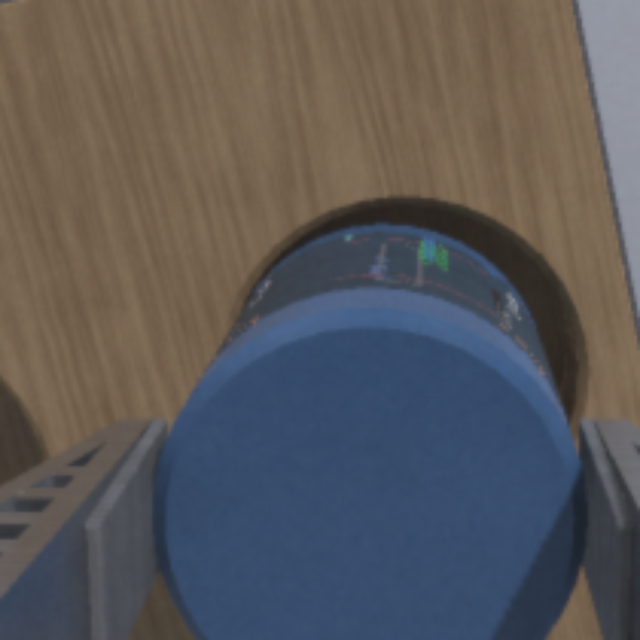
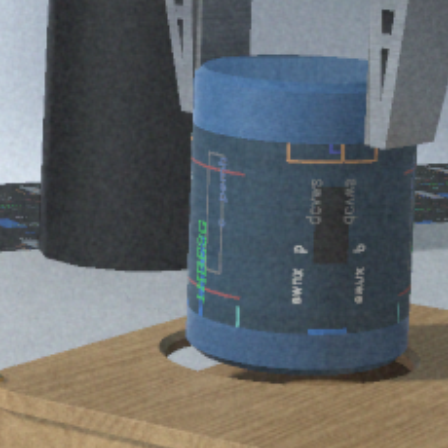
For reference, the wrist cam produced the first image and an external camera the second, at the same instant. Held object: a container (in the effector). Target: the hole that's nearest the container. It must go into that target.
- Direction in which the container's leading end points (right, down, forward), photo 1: [0.00, -0.18, 0.98]
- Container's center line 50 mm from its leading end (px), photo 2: [304, 144]
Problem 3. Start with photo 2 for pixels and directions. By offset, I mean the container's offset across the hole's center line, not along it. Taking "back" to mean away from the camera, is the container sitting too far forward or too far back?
too far forward
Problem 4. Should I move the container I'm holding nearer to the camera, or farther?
I should move it farther.
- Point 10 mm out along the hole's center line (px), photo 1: [403, 397]
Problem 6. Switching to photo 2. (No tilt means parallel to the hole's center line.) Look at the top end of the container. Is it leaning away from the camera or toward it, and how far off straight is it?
Toward the camera, 2 degrees
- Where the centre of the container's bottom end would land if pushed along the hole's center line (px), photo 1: [386, 374]
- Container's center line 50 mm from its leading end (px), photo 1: [375, 475]
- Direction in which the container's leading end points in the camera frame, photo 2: [-0.03, 0.99, 0.13]
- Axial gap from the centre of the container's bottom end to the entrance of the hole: 2.2 mm
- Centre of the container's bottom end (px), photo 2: [296, 346]
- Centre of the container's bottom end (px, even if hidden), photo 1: [386, 378]
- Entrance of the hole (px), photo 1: [403, 379]
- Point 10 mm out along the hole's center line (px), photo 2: [291, 311]
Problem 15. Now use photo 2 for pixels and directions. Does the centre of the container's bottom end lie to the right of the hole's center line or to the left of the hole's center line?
Right
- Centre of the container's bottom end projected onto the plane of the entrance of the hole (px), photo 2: [296, 354]
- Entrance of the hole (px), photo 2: [289, 351]
